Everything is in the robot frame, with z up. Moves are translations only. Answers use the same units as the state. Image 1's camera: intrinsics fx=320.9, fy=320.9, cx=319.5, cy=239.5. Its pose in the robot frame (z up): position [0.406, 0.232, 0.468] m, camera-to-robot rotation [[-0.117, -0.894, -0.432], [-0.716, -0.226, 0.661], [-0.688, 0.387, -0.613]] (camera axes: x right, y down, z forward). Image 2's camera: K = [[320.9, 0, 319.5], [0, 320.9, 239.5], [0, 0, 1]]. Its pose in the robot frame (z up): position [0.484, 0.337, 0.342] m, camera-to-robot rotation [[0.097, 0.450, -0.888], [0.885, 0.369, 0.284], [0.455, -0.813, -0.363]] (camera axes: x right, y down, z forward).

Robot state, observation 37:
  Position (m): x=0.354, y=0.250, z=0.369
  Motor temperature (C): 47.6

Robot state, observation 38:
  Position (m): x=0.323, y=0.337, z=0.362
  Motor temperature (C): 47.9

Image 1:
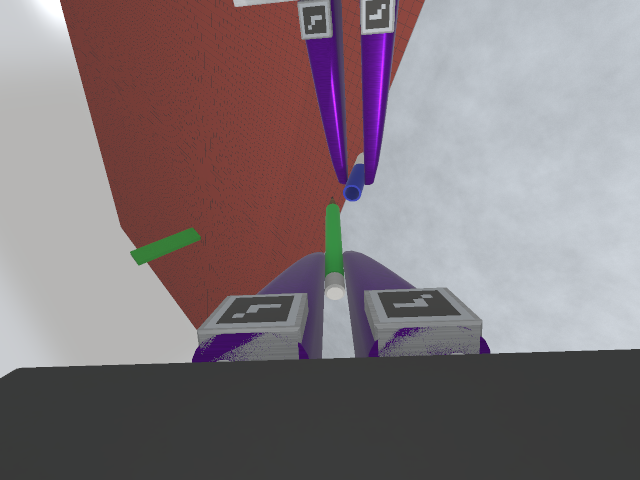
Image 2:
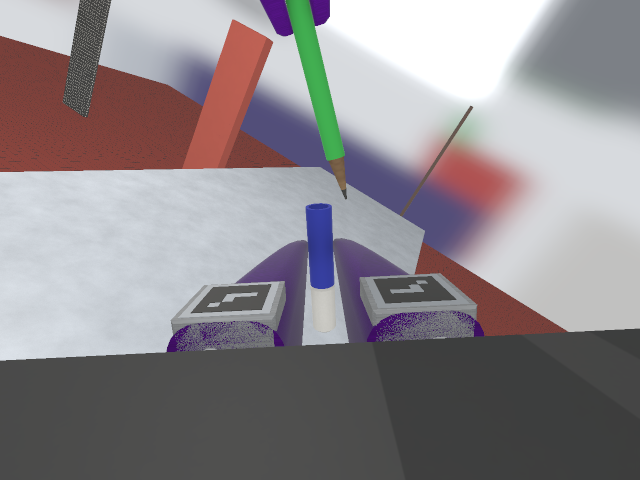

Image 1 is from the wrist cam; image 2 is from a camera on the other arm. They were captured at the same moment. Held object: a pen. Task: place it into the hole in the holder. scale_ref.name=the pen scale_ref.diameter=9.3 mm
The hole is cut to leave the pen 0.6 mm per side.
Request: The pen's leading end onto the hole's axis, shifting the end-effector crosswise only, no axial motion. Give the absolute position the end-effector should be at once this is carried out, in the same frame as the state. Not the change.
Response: x=0.324, y=0.324, z=0.355
